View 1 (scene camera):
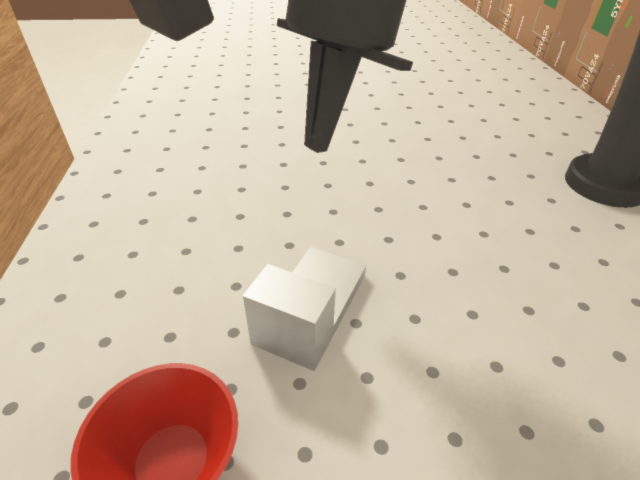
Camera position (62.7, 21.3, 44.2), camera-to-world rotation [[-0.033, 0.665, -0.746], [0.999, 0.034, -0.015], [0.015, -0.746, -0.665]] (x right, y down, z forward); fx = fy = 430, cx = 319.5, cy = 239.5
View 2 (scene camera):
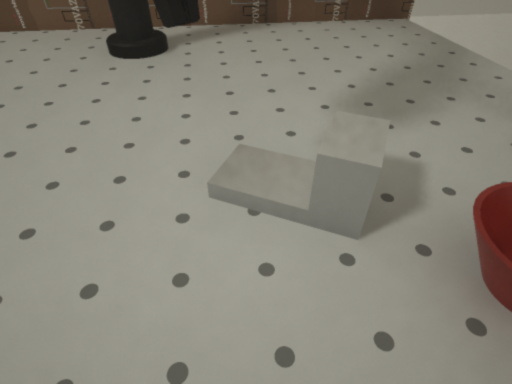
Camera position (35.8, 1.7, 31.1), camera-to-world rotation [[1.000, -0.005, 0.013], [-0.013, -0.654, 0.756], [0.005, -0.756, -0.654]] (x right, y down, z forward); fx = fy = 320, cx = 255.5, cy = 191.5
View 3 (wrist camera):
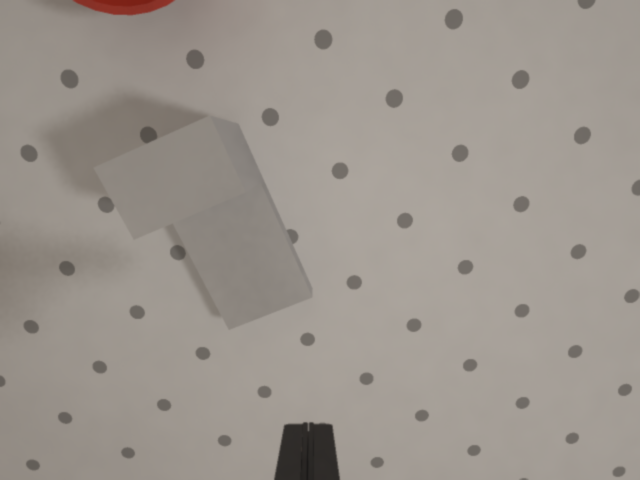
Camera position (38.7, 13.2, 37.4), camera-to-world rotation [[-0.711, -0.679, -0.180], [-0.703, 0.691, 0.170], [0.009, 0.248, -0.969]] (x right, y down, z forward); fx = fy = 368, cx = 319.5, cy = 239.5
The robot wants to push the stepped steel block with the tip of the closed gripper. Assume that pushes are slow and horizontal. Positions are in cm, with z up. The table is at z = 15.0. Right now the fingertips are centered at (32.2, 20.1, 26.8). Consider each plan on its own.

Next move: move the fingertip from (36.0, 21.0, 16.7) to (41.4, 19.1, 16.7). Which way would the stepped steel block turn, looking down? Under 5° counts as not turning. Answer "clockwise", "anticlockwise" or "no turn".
no turn

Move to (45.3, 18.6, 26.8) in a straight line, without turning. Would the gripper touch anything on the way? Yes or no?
No

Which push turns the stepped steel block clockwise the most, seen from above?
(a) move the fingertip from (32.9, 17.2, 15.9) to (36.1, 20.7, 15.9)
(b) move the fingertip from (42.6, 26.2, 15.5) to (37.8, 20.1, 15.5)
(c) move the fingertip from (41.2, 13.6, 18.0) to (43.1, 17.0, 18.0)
(a)
